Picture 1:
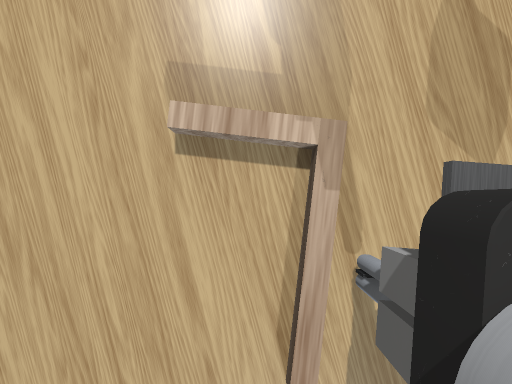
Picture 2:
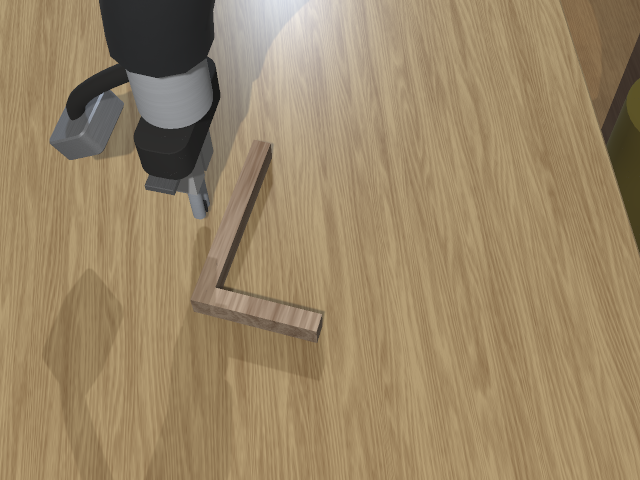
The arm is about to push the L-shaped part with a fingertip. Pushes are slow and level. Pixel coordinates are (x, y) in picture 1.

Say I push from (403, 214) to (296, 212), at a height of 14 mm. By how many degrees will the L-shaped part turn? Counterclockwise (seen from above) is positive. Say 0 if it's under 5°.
0
